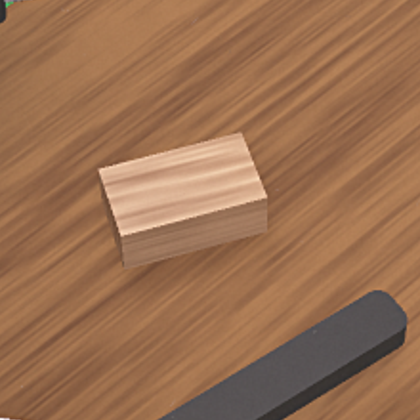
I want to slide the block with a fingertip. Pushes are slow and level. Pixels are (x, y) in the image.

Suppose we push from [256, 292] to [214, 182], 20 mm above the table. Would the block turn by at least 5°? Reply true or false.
true

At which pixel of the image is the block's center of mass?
[183, 200]

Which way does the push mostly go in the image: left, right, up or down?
up
